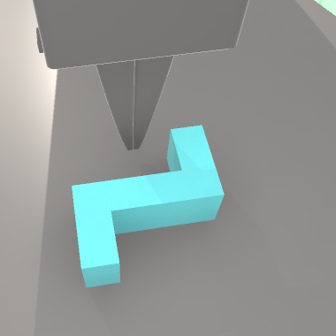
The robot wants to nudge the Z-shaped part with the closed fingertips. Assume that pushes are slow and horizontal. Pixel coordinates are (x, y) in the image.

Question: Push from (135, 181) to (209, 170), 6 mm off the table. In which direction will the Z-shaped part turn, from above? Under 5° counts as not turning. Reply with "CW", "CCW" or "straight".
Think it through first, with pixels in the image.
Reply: In the image, it goes mostly right.
The center of mass is at (146, 203). Projected to the push's height, it's at (145, 210).
The push's line passes above the center of mass.
Pushing right, above the center of mass, turns it clockwise.
Answer: CW
